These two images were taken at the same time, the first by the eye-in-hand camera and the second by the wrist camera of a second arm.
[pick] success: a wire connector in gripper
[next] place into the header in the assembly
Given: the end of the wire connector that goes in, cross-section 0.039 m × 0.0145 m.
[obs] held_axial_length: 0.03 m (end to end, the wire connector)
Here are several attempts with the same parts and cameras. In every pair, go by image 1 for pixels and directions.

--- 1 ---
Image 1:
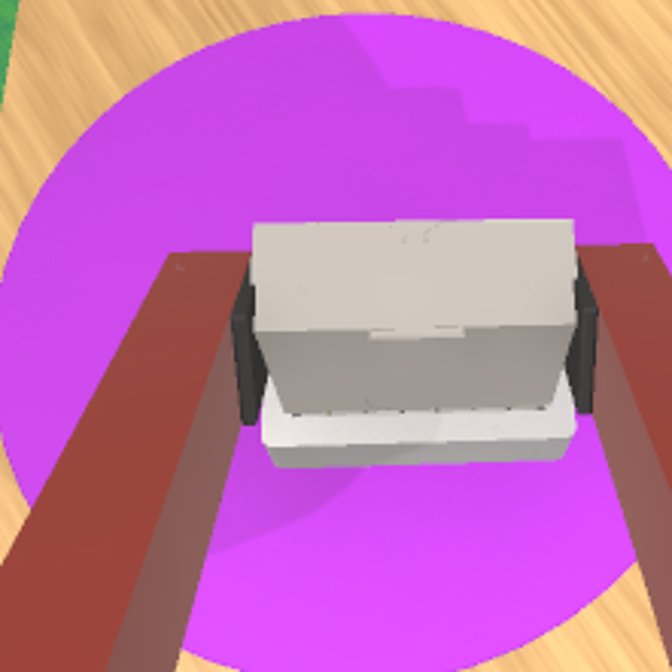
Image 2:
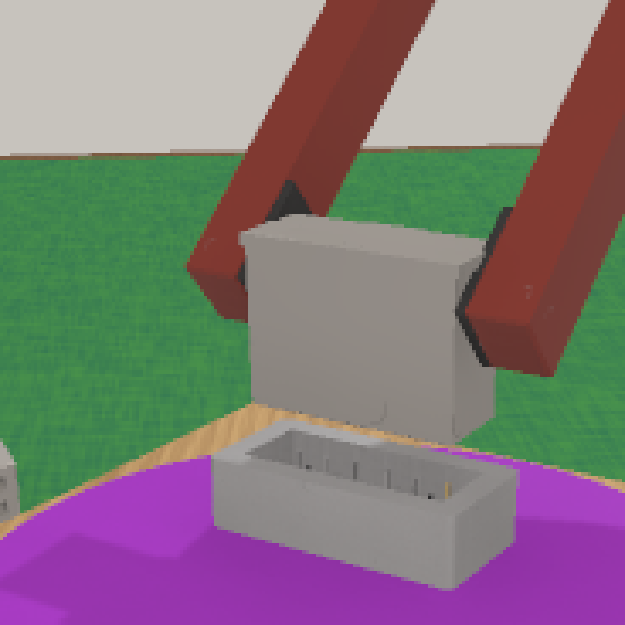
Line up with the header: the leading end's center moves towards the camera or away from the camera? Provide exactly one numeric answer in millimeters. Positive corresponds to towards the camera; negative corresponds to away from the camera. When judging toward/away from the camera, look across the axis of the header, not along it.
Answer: -2.5
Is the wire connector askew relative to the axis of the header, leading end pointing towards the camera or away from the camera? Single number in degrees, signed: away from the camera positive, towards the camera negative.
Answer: -2.2
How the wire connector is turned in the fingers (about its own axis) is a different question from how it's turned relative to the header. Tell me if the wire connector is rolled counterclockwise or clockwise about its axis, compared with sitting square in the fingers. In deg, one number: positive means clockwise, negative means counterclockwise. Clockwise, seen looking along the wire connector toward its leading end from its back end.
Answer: 0.0

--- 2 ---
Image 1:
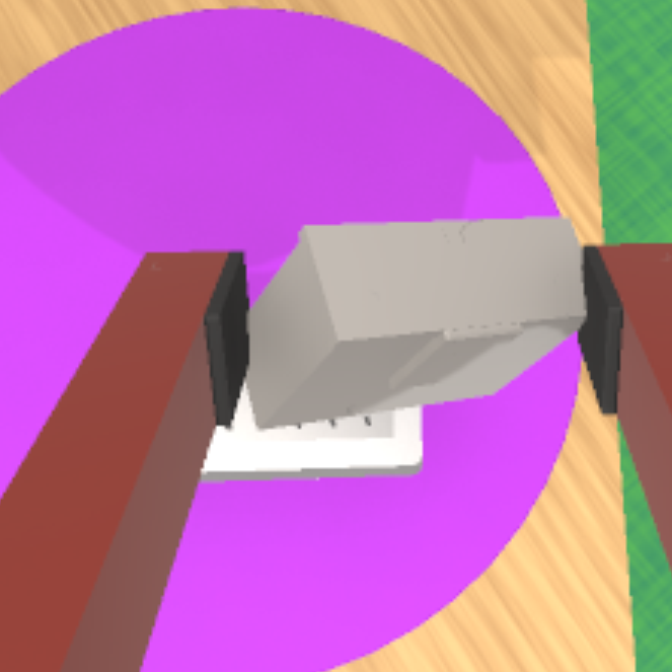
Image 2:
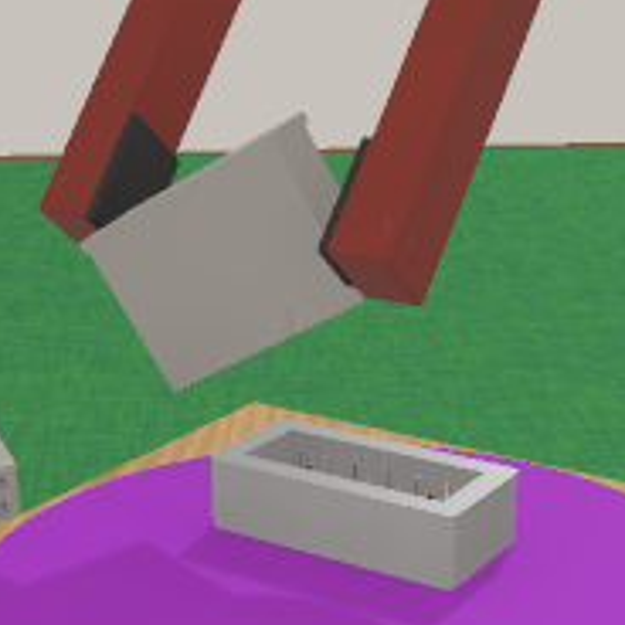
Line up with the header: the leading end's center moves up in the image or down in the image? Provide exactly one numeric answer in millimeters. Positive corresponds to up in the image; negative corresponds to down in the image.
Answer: -0.8
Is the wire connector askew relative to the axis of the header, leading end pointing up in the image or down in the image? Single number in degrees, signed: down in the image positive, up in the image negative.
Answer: +12.6
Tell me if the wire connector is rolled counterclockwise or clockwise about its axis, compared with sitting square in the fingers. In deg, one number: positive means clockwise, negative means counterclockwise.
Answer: -17.6

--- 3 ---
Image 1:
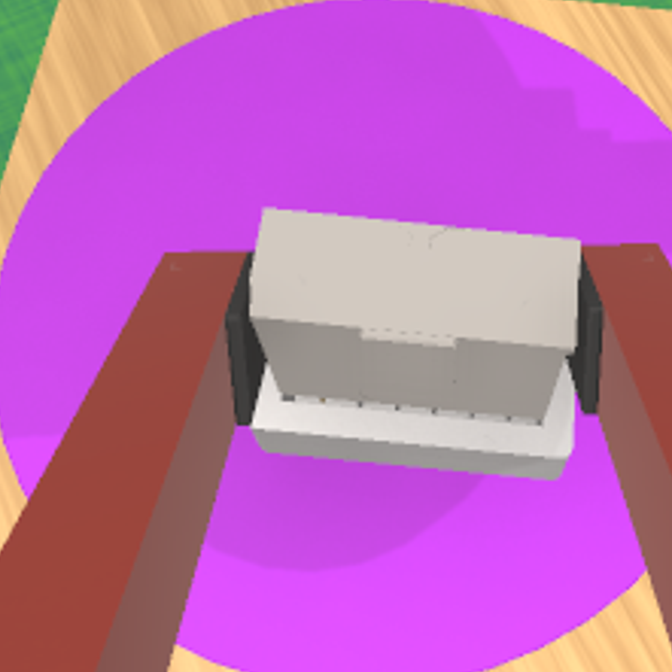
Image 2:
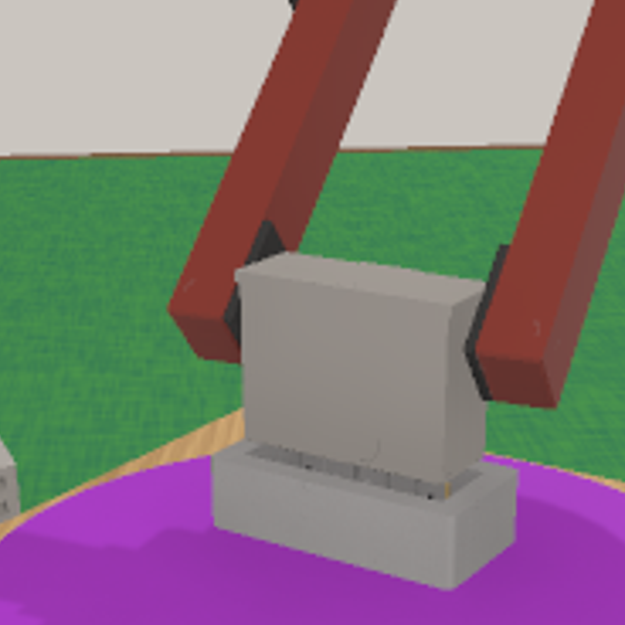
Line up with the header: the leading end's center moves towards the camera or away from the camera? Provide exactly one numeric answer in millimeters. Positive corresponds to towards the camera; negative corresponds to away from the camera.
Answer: 0.0
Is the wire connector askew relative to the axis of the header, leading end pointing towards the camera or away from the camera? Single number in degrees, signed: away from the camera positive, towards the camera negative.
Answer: -0.1
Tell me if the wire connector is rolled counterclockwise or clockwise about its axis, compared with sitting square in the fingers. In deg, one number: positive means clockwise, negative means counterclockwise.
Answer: +7.6

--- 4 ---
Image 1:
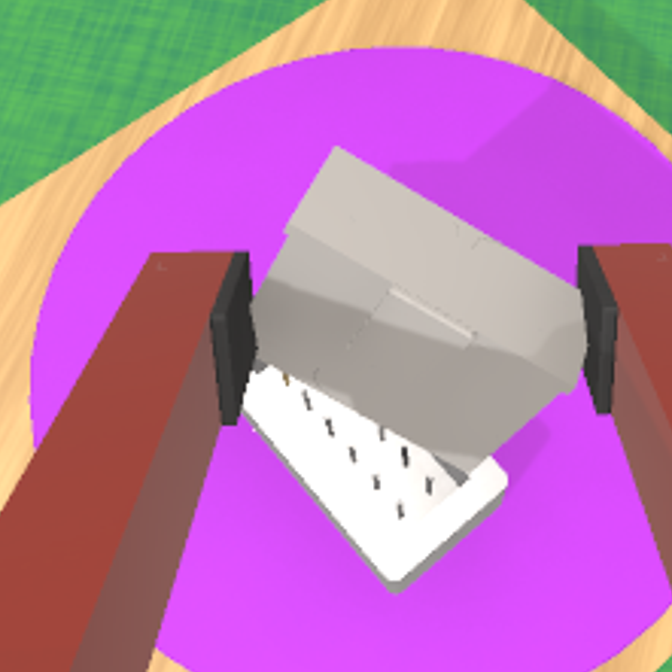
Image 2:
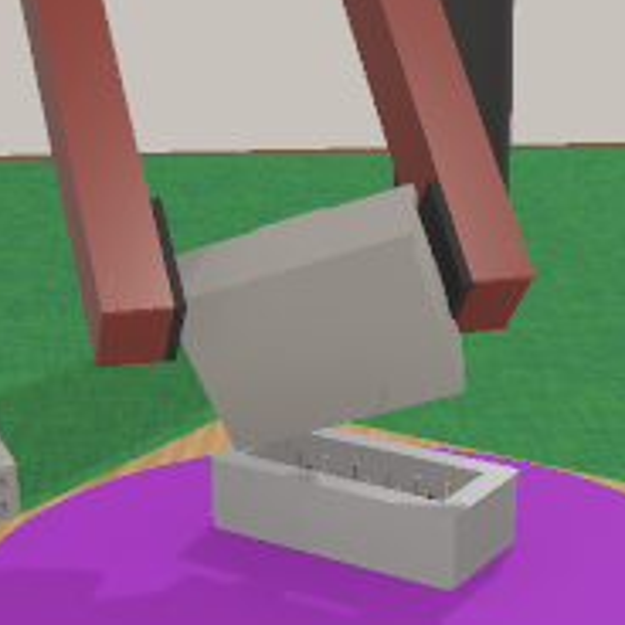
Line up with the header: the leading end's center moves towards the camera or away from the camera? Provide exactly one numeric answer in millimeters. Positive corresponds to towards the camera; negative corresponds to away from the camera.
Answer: +1.8
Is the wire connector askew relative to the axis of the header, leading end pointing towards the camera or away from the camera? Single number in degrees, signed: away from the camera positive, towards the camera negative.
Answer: -5.1
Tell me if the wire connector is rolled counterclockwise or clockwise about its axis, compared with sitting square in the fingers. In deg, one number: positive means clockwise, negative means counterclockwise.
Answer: +21.7

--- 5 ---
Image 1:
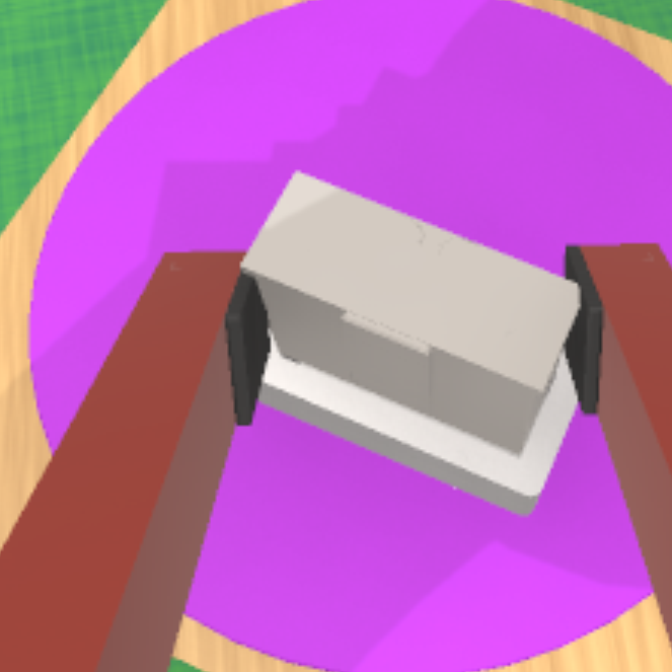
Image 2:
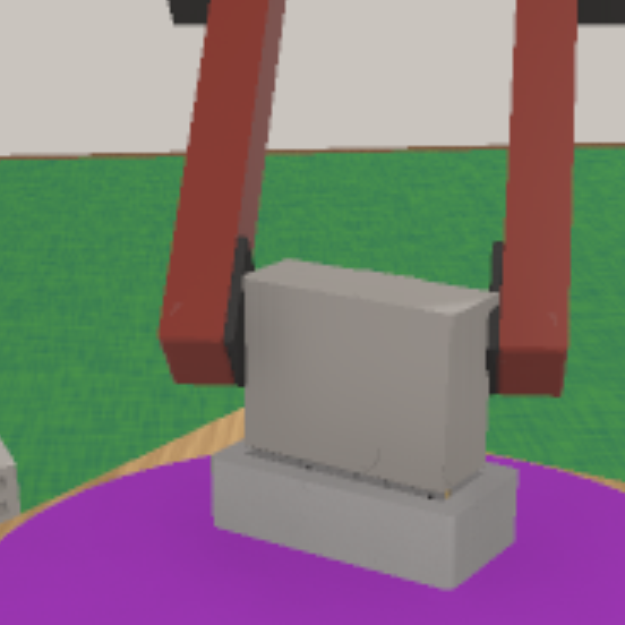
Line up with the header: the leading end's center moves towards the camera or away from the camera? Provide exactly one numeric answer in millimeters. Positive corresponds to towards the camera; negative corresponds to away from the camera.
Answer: -0.1
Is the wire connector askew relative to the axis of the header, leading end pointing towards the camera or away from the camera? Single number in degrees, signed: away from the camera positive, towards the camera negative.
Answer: -0.2
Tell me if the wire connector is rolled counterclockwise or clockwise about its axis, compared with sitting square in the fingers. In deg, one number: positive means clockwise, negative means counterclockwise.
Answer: +25.8

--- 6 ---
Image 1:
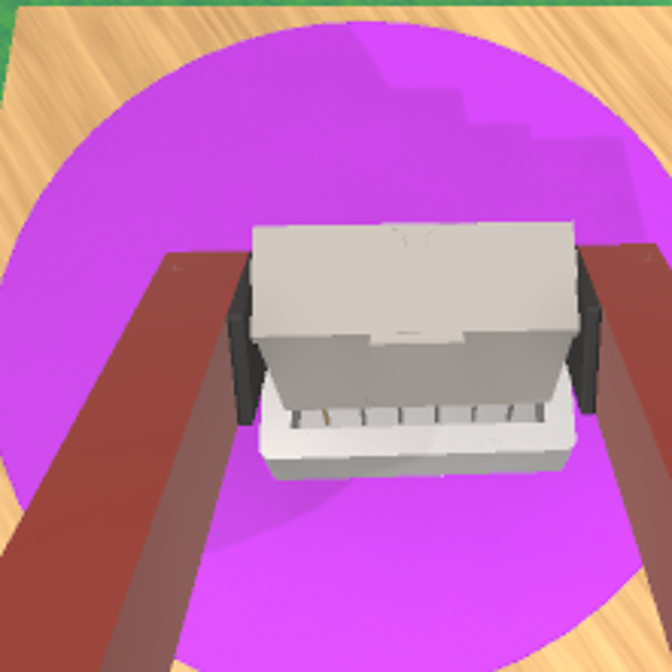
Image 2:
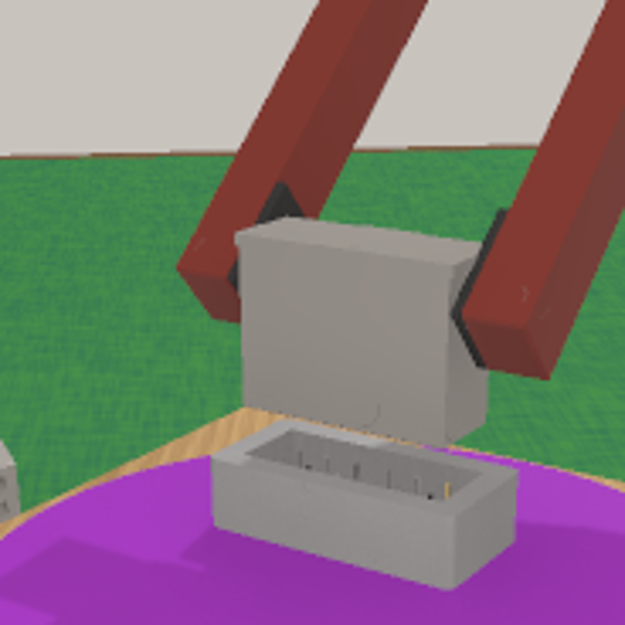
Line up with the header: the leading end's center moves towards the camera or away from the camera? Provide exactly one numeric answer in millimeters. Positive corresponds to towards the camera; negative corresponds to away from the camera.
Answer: 0.0
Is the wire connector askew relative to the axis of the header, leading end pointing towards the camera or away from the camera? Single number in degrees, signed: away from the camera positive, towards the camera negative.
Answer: 0.0
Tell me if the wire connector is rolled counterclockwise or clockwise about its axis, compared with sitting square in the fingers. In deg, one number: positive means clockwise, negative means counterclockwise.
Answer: 0.0
